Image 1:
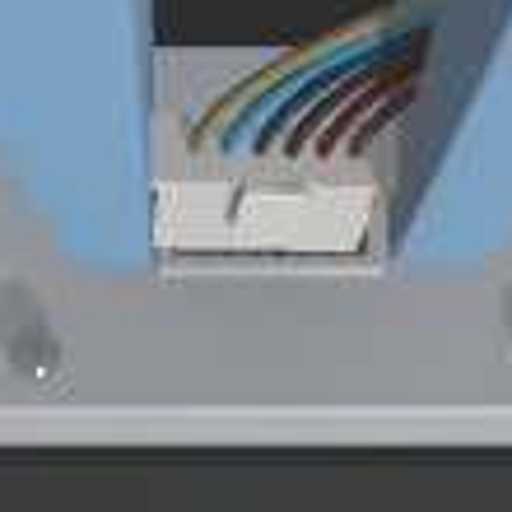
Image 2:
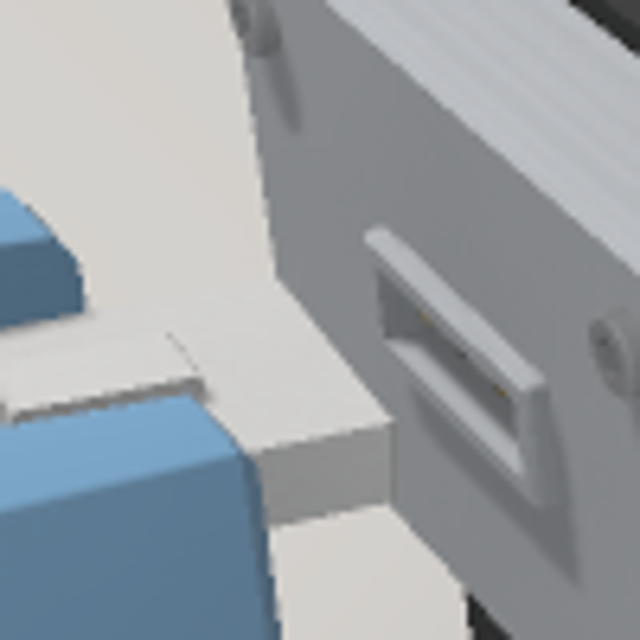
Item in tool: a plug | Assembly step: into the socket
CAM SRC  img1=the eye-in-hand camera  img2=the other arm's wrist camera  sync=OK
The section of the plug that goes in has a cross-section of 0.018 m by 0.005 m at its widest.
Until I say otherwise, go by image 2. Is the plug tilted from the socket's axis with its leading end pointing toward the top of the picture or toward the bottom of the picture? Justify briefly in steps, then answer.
Leading end at (339, 385)
10 mm back along its center line: (164, 420)
If it were straight, that would be at (170, 441)
The difference has a component of 21.3 px toward the top of the picture
At about 18.4 px/mm, that's 21.3 / 18.4 = 1.2 mm
Its tail end leans asin(1.2 / 10) = 7° that way, so its leading end points toward the bottom of the picture
Answer: down

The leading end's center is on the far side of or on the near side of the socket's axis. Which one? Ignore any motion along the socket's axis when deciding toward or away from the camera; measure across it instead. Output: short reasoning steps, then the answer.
Image 2: leading end at (339, 385), socket at (446, 369)
Image 1: leading end at (252, 222), socket at (269, 228)
Let g be the gap along the axis, d the offset away from image 2's camera, and s the offset downward in image 2
s ≈ -1.1 mm
In image 2 it looks 5.9 mm out along the axis: 0.95 g + 0.32 d = 5.9
In image 1 it looks -1.6 mm across the axis (right is positive): 0.76 d - 0.65 s = -1.6
Solving: g = 7.2 mm, d = -3.0 mm
Answer: near side
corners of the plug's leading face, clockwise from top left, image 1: (151, 193), (352, 197), (352, 252), (150, 248)
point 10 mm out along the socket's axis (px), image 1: (274, 183)
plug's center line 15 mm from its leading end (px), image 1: (270, 166)
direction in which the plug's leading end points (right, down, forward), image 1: [-0.06, 0.09, 0.99]
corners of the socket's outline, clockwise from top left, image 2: (374, 264), (513, 401), (522, 479), (384, 340)
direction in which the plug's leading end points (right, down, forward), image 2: [0.87, -0.21, 0.45]
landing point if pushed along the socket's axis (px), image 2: (456, 346)
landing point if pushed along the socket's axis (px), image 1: (249, 254)

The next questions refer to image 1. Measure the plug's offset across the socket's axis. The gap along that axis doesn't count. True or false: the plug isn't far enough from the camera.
True

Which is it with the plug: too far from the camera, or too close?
Too close to the camera, 2.7 mm.
